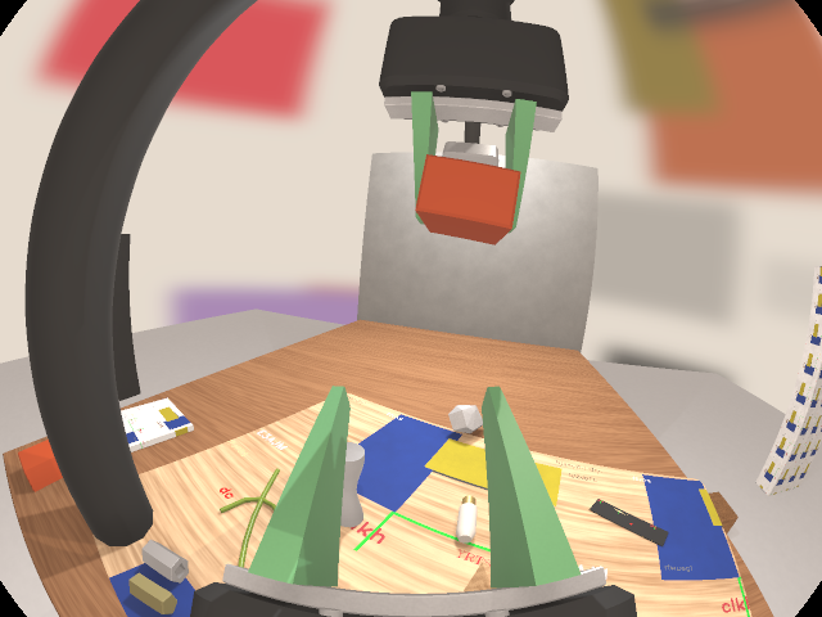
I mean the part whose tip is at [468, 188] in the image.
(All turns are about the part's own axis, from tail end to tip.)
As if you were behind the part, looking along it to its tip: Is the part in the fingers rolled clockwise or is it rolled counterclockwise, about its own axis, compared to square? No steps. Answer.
counterclockwise
